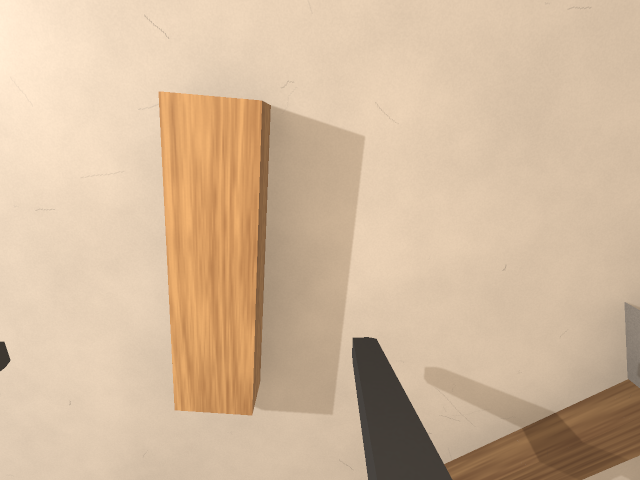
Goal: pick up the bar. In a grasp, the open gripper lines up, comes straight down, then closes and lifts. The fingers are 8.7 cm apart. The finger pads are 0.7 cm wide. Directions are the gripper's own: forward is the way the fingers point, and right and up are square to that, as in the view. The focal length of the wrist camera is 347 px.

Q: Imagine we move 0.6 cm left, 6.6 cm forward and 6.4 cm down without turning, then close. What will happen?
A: It's held firmly, and lifts cleanly.

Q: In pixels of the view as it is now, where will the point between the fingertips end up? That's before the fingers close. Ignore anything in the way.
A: (236, 382)

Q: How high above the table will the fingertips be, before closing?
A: 0.8 cm
